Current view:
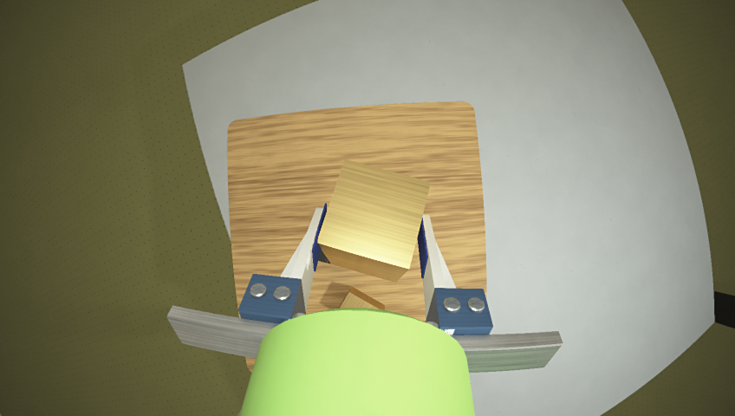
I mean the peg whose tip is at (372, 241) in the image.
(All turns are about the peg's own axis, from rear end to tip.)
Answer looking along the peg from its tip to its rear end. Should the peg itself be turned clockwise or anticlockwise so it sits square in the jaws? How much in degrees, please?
12° clockwise
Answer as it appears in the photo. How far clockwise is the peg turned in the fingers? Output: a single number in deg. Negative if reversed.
+12
